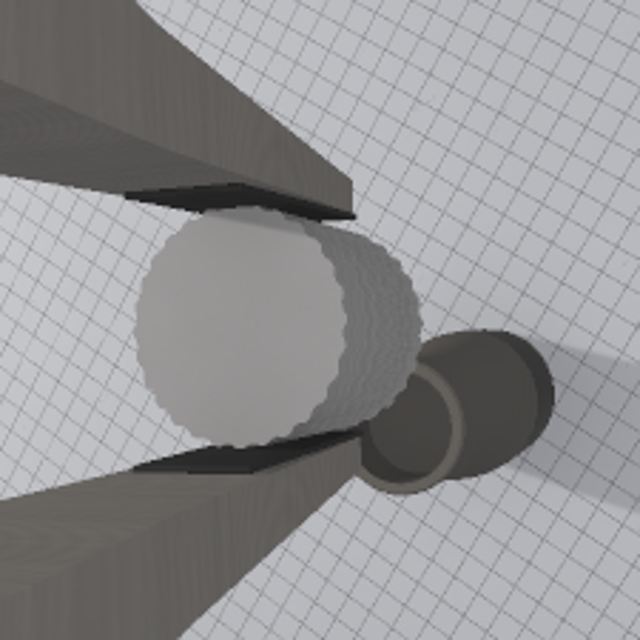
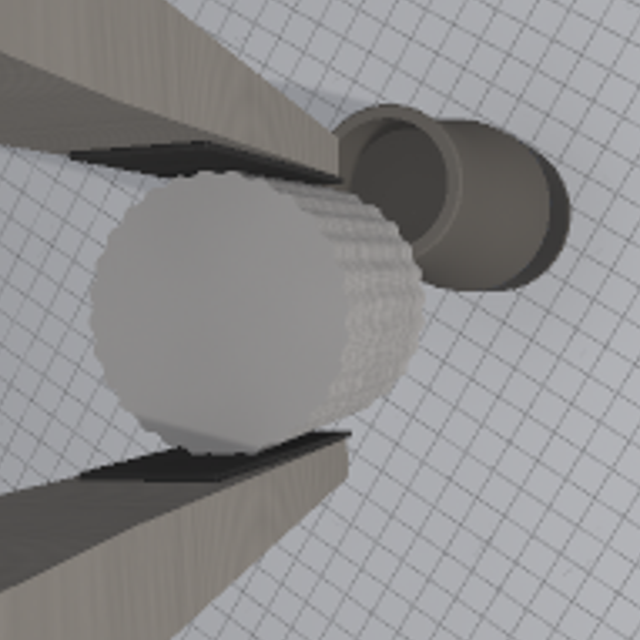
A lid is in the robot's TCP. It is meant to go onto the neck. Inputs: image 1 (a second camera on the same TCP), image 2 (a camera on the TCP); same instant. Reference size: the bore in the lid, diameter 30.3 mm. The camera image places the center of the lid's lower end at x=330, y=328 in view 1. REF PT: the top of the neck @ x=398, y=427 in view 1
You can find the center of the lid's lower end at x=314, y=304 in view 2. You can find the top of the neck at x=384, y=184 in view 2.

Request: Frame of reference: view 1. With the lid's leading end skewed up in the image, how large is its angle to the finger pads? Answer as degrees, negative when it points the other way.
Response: -2
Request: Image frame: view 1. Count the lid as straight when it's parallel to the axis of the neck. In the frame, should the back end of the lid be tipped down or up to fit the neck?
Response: down
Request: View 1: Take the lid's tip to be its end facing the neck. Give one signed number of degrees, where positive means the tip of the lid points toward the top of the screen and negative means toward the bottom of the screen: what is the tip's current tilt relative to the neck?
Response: -2
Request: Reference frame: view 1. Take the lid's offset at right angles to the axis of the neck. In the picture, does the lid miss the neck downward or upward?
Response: It misses upward in the picture.
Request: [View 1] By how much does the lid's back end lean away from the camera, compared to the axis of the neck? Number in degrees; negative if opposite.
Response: 1
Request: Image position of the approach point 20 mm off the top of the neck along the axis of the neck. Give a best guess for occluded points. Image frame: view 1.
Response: x=360, y=440
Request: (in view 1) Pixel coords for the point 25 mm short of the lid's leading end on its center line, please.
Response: x=253, y=326
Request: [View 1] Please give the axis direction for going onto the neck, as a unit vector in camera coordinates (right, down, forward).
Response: [0.26, 0.00, 0.96]
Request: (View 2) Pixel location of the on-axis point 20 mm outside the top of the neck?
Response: x=339, y=171
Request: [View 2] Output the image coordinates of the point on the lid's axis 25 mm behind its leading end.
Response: x=233, y=312
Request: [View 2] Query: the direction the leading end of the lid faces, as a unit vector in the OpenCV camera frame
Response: [0.24, -0.03, 0.97]
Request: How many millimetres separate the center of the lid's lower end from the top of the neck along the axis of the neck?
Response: 31 mm
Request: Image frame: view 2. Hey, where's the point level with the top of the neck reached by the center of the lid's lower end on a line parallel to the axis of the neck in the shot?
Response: x=389, y=302
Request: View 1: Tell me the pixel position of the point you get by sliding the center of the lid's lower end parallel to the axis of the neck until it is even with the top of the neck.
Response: x=394, y=326
